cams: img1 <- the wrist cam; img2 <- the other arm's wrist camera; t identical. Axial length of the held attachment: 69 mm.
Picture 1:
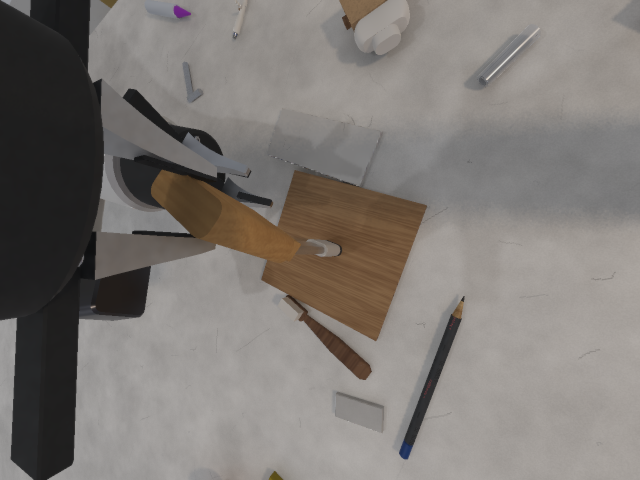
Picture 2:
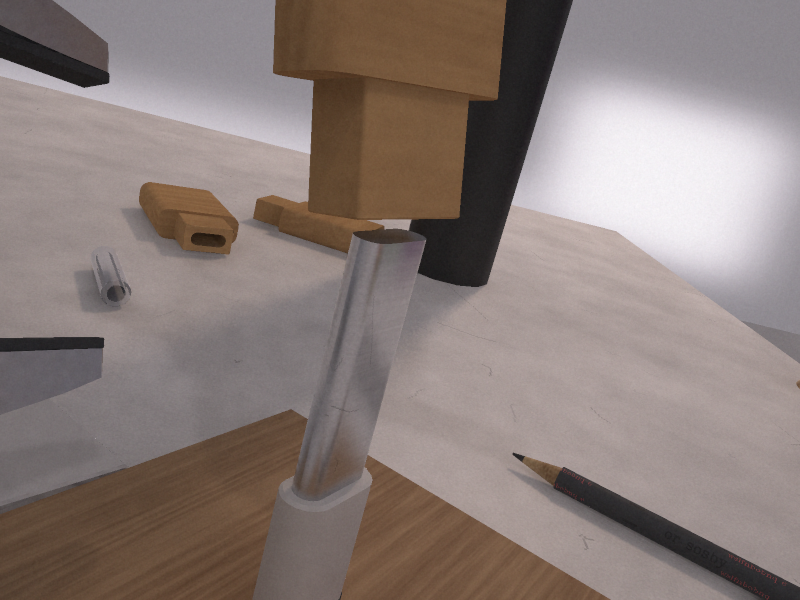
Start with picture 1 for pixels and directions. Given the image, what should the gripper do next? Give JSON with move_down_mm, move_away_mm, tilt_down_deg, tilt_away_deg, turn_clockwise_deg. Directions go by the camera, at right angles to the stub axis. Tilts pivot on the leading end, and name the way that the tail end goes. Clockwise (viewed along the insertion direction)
{"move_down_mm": 2.2, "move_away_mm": 2.4, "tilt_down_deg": 12, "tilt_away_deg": 4, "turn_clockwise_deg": -12}
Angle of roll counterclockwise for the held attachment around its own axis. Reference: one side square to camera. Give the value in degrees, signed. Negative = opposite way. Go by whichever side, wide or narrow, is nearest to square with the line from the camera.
-11
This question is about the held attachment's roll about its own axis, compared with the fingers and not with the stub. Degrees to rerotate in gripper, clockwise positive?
-32°
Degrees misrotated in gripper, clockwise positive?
+32°
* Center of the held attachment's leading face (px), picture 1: (282, 243)
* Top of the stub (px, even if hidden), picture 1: (281, 247)
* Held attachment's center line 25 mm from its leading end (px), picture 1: (257, 231)
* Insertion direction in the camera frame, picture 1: [0.45, 0.04, 0.89]
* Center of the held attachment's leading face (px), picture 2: (385, 215)
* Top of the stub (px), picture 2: (391, 236)
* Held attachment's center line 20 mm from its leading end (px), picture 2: (394, 83)
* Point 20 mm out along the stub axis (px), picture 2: (424, 106)
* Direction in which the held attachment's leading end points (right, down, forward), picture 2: [-0.07, 0.98, 0.19]
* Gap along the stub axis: 2 mm
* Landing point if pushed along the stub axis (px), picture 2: (382, 229)
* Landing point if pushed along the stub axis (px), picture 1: (284, 243)
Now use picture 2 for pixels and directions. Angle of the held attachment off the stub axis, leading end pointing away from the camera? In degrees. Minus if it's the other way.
-7
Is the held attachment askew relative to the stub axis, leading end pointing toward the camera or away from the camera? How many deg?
7° toward
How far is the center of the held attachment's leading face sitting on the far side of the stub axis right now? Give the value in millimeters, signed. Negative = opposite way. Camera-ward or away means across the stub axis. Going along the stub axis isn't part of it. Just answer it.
+3
